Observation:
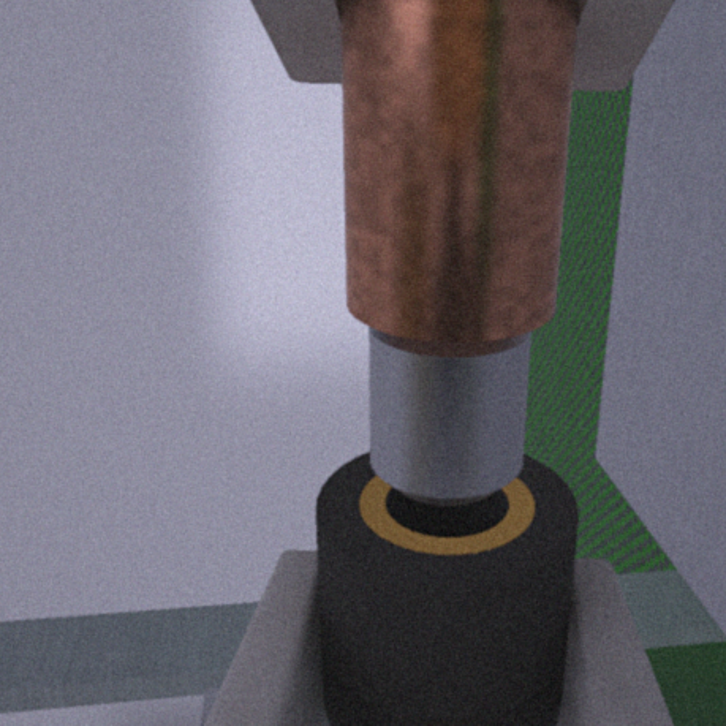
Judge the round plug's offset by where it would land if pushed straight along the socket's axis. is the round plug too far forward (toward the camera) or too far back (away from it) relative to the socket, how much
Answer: too far forward, 15.7 mm
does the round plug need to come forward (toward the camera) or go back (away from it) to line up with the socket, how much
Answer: back, 15.7 mm
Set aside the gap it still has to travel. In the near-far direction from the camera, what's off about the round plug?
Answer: It's too near the camera.
